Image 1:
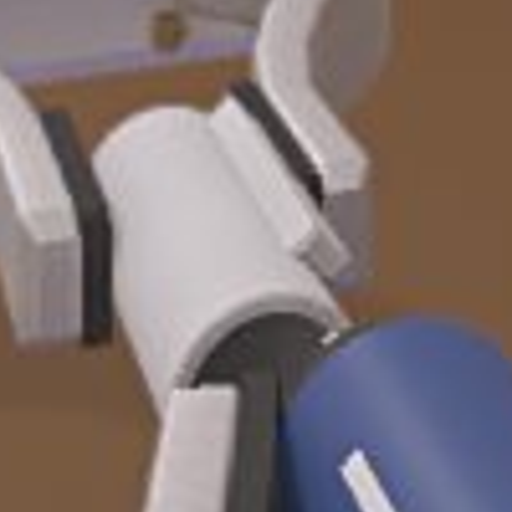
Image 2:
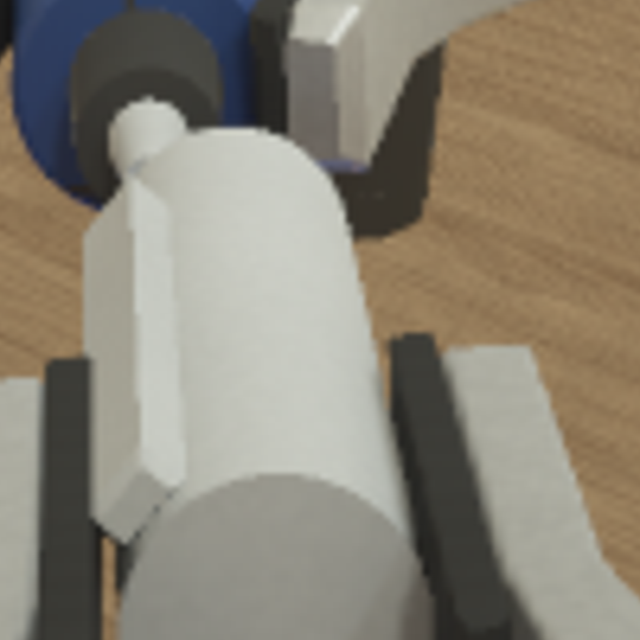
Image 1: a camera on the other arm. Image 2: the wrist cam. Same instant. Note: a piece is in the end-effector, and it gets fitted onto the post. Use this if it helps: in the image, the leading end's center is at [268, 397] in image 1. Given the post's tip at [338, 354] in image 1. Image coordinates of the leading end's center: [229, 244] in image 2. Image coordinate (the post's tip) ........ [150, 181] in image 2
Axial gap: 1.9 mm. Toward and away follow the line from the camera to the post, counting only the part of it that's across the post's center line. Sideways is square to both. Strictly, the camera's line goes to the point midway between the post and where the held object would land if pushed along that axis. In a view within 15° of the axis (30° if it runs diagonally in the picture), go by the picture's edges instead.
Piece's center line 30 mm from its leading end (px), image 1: [172, 207]
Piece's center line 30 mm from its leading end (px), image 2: [269, 580]
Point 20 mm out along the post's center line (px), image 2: [161, 371]
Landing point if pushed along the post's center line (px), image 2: [227, 228]
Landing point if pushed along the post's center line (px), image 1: [276, 412]
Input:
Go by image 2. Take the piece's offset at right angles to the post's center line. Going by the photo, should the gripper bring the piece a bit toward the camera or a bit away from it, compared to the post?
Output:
A bit toward the camera, 3 mm.
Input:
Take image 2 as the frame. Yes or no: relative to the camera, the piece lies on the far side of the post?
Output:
Yes
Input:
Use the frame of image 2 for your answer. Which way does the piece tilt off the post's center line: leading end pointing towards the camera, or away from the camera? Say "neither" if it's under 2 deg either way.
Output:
neither
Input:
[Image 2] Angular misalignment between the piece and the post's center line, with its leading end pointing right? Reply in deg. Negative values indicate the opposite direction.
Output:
0
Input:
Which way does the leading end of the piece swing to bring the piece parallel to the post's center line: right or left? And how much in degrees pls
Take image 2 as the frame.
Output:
0 deg
